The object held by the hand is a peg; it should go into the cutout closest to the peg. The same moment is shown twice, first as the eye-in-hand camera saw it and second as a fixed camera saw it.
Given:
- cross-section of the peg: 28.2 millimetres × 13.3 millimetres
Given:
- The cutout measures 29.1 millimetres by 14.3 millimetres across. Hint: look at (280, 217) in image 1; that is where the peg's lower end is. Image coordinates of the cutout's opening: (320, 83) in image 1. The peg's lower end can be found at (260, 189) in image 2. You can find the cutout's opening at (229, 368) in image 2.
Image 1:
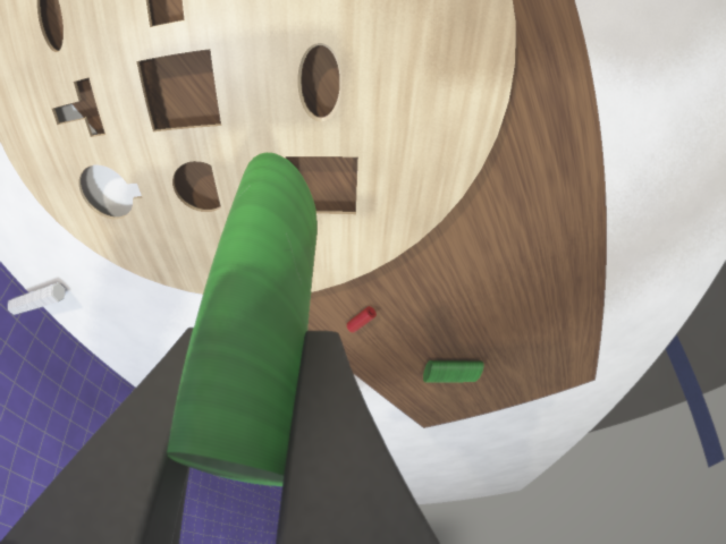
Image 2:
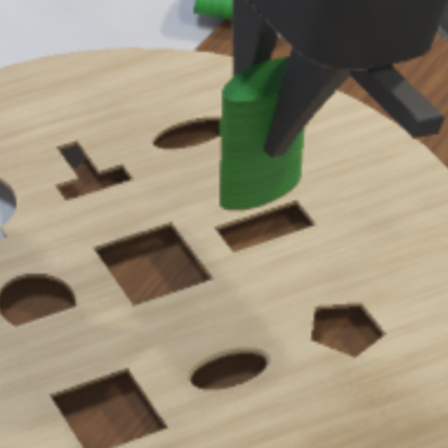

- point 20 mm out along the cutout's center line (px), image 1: (314, 102)
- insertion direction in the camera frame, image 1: [-0.01, -0.73, 0.68]
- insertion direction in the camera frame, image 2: [-0.01, 0.60, 0.80]
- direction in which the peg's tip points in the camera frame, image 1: [0.00, -0.79, 0.61]

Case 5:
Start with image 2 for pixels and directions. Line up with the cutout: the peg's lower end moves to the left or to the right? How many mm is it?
left, 0.9 mm
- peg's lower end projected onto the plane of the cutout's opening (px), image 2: (232, 368)

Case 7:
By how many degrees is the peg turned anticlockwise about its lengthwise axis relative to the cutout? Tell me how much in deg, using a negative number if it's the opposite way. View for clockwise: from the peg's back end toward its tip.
2.5

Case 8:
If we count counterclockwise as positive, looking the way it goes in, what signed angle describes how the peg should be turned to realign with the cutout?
-2.5°

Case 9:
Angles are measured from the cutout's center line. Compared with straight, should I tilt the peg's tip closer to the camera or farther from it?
Closer to the camera.

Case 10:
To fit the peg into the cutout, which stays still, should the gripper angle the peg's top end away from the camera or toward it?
Angle the top end 2.9 degrees away from the camera.

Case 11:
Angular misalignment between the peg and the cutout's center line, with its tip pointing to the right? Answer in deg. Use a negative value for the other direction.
4.3

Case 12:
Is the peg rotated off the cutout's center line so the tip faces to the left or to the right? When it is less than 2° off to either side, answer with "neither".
right
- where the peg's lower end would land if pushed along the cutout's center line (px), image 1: (320, 81)

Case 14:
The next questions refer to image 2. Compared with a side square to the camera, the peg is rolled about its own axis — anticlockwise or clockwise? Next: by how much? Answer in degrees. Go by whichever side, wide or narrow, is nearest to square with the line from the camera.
anticlockwise, 34.0°
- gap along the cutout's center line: 80.2 mm
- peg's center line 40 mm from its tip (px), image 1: (242, 450)
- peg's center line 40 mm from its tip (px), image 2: (265, 87)
